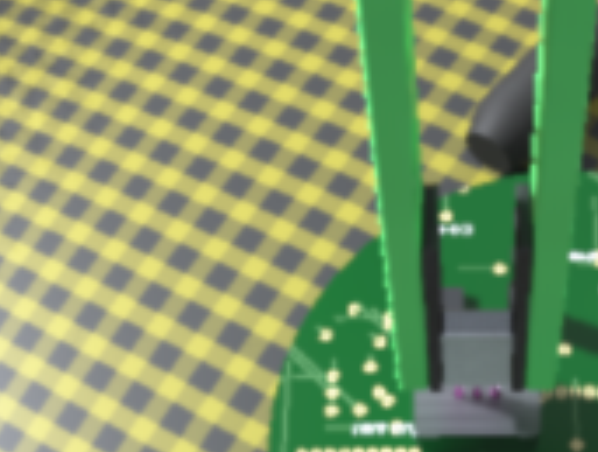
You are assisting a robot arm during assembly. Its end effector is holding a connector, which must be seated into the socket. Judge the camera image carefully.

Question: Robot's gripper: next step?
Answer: It's lined up and straight, so push it straight in.
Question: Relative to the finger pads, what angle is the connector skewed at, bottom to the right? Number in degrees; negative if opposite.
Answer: 0
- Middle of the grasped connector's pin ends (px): [477, 394]
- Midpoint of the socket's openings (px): [477, 393]
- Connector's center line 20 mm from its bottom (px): [476, 334]
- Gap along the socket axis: 0.2 mm
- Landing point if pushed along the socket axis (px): [477, 394]
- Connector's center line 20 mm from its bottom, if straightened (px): [477, 334]
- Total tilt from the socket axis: 0 degrees
